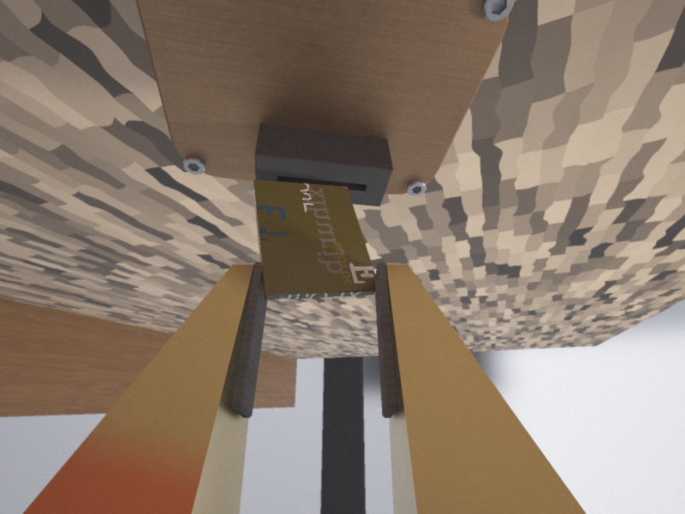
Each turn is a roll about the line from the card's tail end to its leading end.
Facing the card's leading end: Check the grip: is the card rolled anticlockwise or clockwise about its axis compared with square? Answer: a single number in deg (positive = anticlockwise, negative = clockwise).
+17
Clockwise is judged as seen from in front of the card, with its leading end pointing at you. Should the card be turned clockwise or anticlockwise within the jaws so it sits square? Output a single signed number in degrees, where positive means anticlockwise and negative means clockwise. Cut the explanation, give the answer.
-17
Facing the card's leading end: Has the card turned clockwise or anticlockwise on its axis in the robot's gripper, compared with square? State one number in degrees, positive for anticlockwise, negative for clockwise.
+17
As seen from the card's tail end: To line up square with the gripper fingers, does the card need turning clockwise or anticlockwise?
Anticlockwise
